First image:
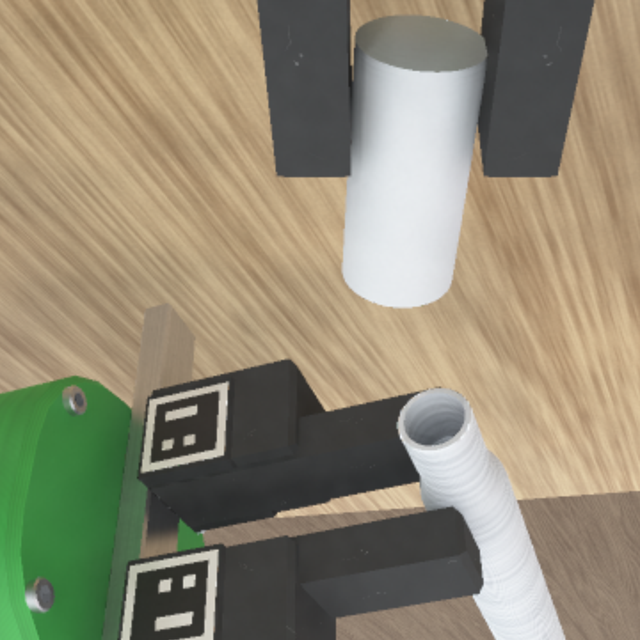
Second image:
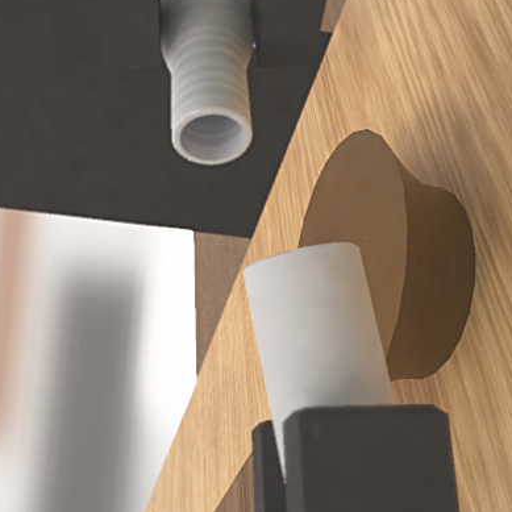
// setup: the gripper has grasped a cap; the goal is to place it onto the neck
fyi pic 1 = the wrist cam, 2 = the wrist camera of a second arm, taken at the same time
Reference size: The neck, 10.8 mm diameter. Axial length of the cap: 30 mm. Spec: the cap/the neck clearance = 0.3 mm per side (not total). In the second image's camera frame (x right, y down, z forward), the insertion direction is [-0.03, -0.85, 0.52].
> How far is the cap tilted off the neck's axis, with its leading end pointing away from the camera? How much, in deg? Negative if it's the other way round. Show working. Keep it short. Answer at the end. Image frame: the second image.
If it were straight, the cap would be seen about 57° from end-on
It's seen about 80° from end-on
Its back end leans 80 - 57 = 23° away from the camera, so its leading end points towards the camera
=> -23

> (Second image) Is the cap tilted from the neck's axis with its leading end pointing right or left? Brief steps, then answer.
Leading end at (299, 258)
10 mm back along its center line: (317, 339)
If it were straight, that would be at (309, 332)
The difference has a component of 9.7 px right
At about 8.69 px/mm, that's 9.7 / 8.69 = 1.1 mm
Its back end leans asin(1.1 / 10) = 6° that way, so its leading end points left
=> left

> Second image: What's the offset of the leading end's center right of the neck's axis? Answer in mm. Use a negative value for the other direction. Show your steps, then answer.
Leading end at (299, 258), neck at (212, 138)
Gap along the axis ≈ 19.3 mm
Pushed straight on, it lands at (284, 141)
Its miss has a component of 72.2 px right
Scale that way ≈ 7.39 px/mm
Offset = 72.2 / 7.39 = 9.8 mm
=> 9.8

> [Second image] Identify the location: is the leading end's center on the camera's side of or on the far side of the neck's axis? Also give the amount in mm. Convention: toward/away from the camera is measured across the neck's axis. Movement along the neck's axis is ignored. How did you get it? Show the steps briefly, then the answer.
The second image: leading end at (299, 258), neck at (212, 138)
The first image: leading end at (397, 274), neck at (434, 418)
Let g be the gap along the axis, d the offset away from the second image's camera, and s the offset to the right in the second image
s ≈ 9.8 mm
In the second image it looks 14.9 mm out along the axis: 0.72 g + 0.69 d - 0.05 s = 14.9
In the first image it looks 3.1 mm across the axis (right is positive): 0.99 d + 0.11 s = 3.1
Solving: g = 19.4 mm, d = 2.0 mm
=> far side, 2.0 mm

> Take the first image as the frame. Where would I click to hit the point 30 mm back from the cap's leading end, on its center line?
(422, 42)

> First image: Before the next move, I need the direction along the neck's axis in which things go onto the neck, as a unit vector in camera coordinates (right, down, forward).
[0.28, 0.53, 0.80]

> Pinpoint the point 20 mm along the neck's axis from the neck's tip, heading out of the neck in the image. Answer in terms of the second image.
(218, 261)

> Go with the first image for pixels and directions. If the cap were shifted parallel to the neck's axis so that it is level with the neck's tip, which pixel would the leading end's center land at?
(432, 362)
